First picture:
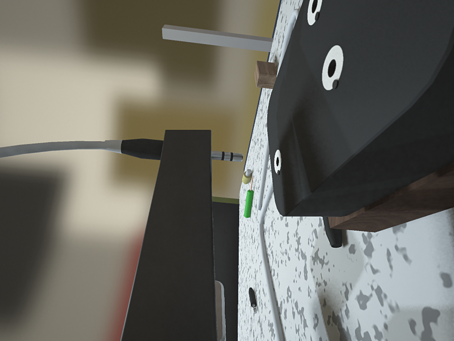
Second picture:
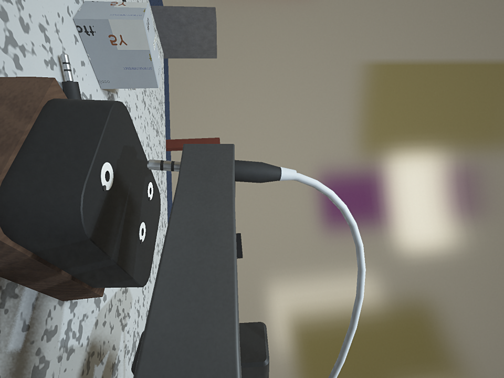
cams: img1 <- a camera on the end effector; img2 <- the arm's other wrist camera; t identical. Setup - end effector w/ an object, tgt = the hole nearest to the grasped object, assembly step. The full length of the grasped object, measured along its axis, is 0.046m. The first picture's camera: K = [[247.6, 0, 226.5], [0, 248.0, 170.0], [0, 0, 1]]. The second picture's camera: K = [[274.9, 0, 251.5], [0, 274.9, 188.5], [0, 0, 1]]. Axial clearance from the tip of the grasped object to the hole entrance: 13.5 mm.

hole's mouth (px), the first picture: (277, 161)
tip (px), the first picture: (242, 157)
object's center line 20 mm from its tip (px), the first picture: (192, 153)
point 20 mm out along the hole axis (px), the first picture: (227, 160)
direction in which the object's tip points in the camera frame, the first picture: [0.98, 0.08, 0.17]
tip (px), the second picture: (147, 164)
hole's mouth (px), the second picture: (107, 176)
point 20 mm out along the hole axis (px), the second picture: (167, 177)
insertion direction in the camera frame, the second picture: [-1.00, -0.01, -0.08]
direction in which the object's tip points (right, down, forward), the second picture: [-0.98, -0.06, -0.19]
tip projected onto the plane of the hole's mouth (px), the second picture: (106, 163)
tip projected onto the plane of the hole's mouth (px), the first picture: (274, 158)
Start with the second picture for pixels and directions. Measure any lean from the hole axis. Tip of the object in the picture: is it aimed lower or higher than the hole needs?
higher
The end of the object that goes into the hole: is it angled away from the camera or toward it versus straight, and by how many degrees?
Toward the camera, 5.7°
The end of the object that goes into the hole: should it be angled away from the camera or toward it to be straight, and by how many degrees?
Away from the camera, 5.7°
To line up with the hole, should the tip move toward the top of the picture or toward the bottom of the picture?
down
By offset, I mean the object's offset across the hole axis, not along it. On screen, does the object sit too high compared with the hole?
Yes
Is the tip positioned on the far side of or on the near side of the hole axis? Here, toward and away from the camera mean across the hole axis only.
near side
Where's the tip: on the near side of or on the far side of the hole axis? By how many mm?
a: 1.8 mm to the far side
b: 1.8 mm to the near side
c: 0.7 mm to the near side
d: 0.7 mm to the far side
c
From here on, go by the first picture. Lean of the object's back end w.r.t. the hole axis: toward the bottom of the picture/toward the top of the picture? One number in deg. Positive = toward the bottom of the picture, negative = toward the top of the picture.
-3.8
